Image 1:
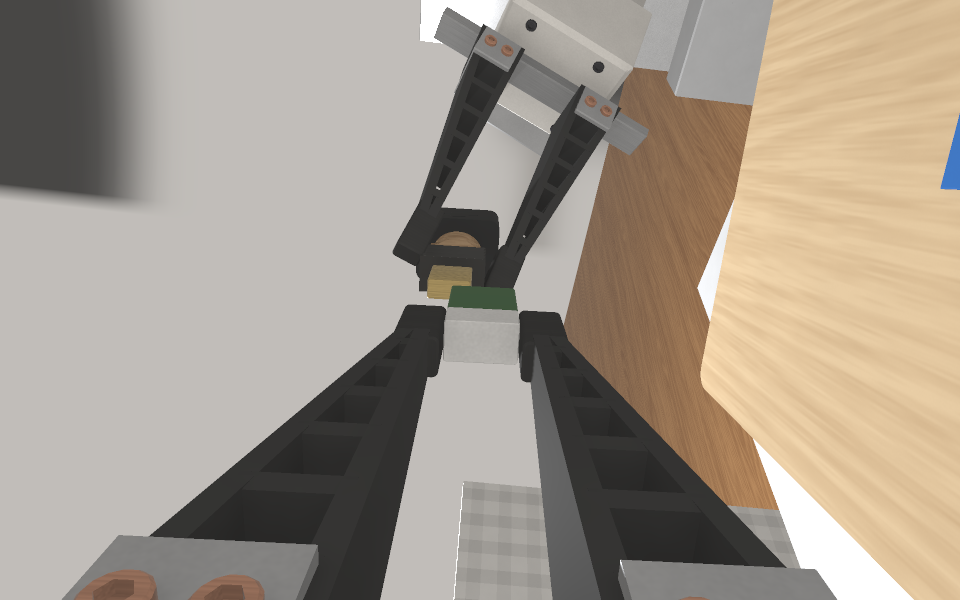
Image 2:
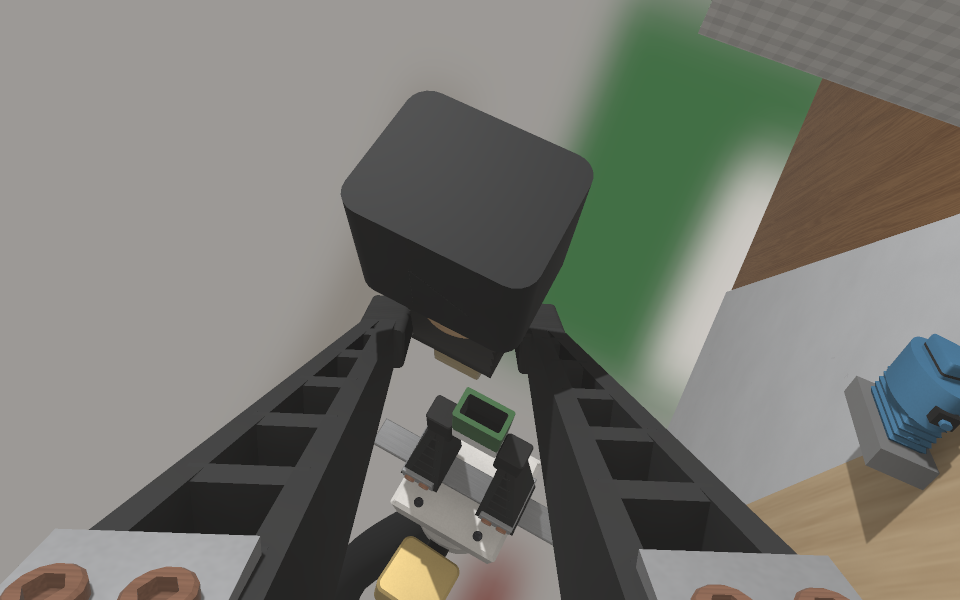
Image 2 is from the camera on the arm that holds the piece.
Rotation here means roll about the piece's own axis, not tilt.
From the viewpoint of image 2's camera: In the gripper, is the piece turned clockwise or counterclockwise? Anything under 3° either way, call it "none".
clockwise

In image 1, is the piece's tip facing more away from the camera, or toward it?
toward

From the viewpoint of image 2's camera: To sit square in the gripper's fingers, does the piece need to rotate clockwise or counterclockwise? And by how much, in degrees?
counterclockwise, 26°
